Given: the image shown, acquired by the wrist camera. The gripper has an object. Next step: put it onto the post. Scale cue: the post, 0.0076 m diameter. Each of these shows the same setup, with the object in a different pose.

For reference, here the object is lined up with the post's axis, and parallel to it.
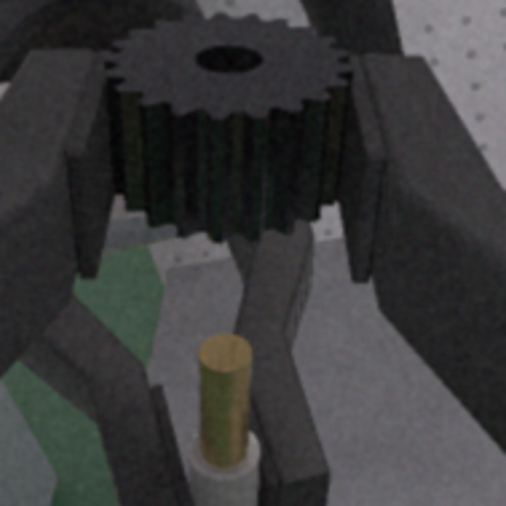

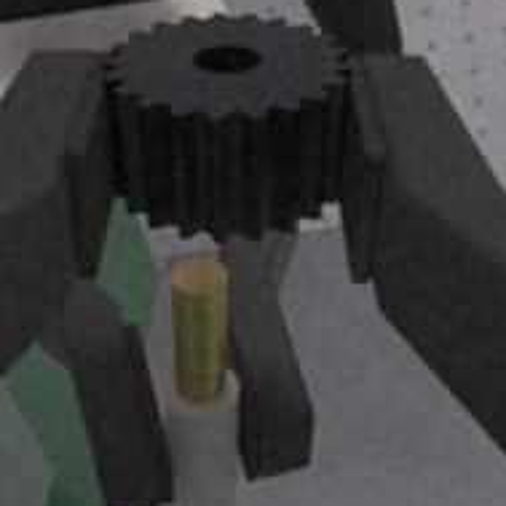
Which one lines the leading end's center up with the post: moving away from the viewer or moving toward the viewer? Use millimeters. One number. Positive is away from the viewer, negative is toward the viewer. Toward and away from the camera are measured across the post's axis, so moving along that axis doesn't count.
-0.2
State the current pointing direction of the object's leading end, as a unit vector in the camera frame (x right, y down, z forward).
[0.01, 0.84, 0.55]

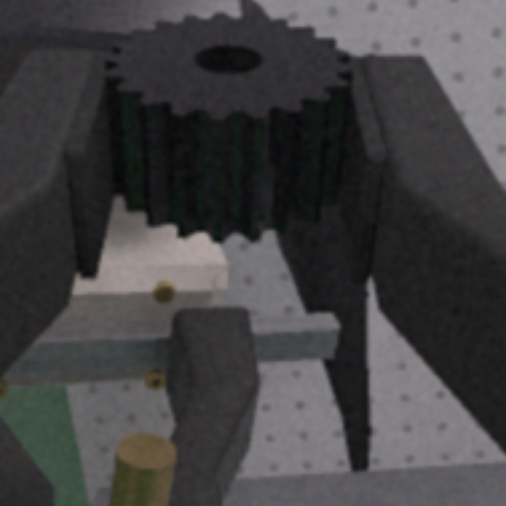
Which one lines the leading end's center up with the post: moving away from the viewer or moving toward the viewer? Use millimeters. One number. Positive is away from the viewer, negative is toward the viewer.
-7.0
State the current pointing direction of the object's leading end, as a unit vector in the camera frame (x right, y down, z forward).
[-0.02, 0.84, 0.55]

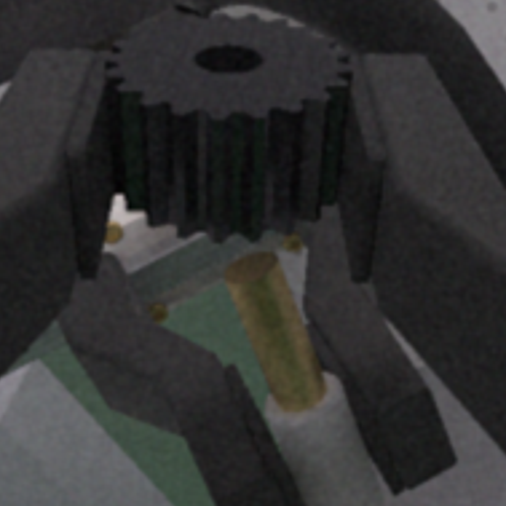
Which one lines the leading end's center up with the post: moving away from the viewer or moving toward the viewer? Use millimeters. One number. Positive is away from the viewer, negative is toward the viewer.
+0.5
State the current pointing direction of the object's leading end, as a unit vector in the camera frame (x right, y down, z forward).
[-0.02, 0.84, 0.55]

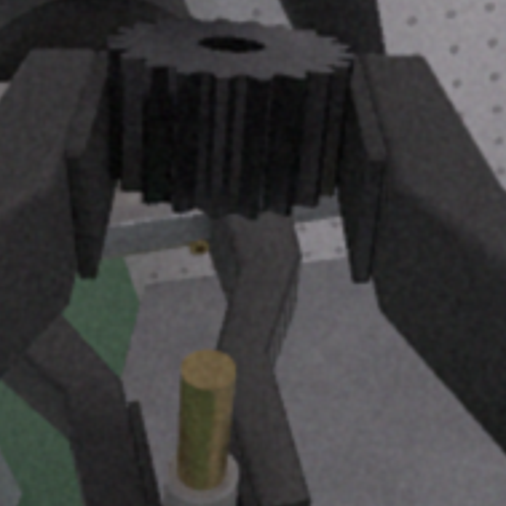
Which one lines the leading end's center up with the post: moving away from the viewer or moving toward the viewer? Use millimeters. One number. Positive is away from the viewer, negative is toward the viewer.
-3.3
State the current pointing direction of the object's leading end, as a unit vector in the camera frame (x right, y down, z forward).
[-0.06, 0.92, 0.39]

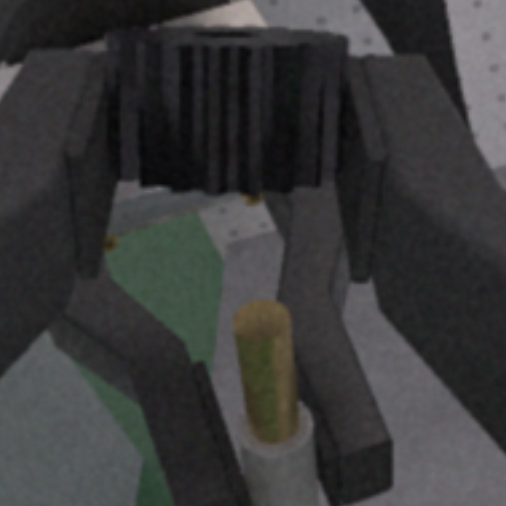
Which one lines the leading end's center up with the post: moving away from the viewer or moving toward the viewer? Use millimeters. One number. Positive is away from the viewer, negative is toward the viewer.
-4.4
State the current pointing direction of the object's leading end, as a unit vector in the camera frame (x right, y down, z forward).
[-0.01, 0.97, 0.26]

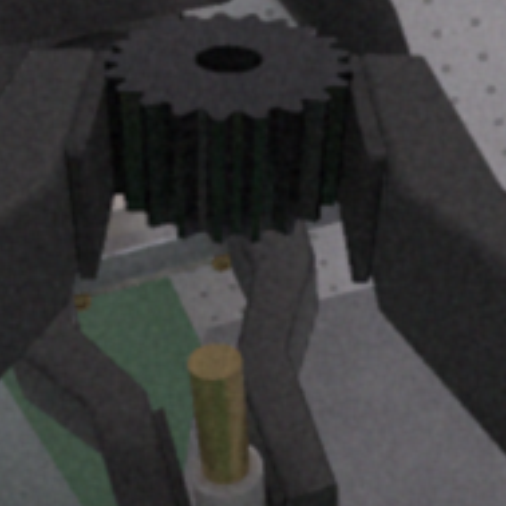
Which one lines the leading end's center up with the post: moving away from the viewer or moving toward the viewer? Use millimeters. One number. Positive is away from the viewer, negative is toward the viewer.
+0.8
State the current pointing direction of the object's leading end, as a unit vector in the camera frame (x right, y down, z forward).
[-0.02, 0.84, 0.55]

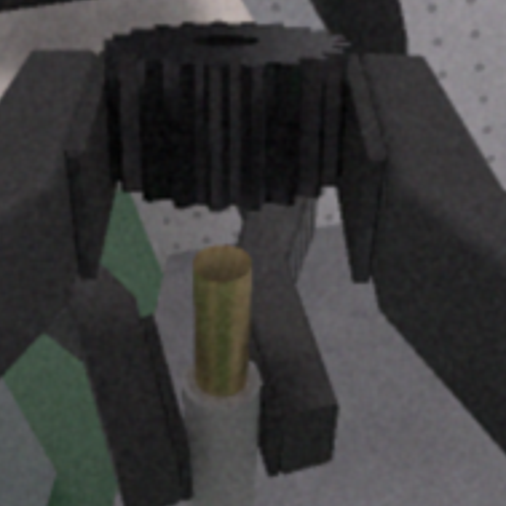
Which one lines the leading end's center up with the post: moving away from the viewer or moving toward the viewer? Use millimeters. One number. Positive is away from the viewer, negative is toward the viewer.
-1.4
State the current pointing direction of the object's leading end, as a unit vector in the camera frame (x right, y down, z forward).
[0.00, 0.94, 0.35]
